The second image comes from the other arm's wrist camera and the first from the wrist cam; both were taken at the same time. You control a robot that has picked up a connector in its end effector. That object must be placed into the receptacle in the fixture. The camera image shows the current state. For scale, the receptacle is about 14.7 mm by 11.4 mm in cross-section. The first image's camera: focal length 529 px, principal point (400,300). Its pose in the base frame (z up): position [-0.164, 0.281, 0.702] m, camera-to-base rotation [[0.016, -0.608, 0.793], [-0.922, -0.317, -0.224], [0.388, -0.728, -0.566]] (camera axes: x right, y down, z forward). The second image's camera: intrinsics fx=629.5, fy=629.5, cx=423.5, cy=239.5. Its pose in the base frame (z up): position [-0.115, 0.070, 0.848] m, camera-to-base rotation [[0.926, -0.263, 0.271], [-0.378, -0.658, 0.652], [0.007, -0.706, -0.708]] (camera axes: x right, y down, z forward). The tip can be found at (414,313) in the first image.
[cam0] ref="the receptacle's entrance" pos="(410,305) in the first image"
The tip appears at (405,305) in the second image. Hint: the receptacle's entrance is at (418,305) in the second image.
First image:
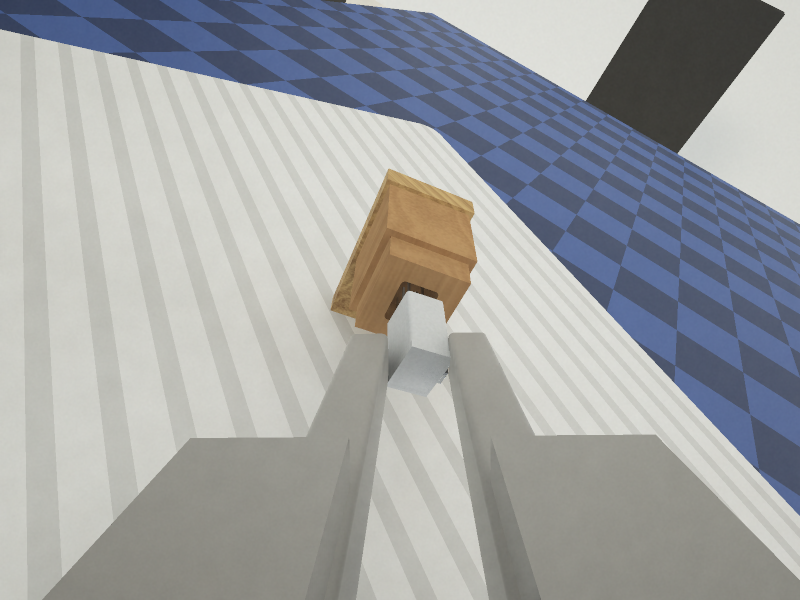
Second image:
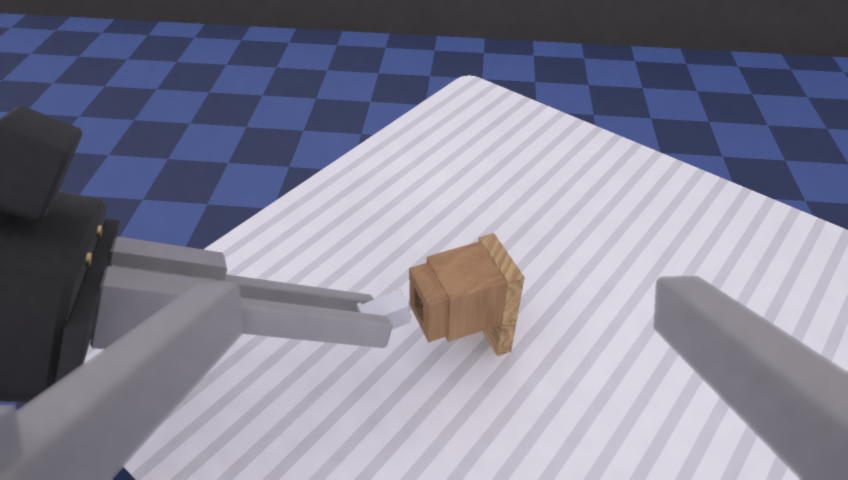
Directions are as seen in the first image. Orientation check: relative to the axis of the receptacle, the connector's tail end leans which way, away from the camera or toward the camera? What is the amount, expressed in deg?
away, 4°
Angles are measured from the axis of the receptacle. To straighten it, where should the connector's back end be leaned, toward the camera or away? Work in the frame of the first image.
It should be leaned toward the camera.
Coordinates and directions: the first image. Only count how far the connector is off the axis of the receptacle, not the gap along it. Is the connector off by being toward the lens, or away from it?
Toward the lens, 2.6 mm.
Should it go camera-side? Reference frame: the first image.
No.
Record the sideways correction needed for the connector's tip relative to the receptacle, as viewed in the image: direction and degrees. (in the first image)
Right, 3°
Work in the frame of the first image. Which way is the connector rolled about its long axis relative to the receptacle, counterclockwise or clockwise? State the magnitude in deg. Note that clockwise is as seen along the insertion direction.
clockwise, 2°
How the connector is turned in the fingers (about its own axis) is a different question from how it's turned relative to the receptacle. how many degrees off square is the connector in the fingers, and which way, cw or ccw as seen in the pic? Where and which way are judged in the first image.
26° cw
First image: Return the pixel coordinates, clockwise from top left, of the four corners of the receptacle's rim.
(402,280), (439,293), (418,329), (383,317)
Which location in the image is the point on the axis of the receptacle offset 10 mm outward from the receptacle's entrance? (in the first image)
(411,328)
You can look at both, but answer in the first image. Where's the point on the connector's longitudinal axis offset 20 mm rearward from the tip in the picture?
(419,368)
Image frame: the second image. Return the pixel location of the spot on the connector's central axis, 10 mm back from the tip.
(385,313)
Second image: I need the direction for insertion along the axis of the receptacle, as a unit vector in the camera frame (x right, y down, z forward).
[0.93, -0.26, 0.27]
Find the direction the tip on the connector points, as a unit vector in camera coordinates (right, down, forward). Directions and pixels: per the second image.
[0.89, -0.34, 0.28]
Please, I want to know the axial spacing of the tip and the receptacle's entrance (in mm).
6.6 mm
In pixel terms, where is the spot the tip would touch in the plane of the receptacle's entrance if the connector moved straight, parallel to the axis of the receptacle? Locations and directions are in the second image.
(418,301)
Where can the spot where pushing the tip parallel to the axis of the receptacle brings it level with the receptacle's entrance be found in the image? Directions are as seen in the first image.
(414,298)
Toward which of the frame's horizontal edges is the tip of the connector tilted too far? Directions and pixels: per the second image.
Toward the top edge
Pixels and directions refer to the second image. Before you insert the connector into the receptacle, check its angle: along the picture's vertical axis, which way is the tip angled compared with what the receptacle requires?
Up
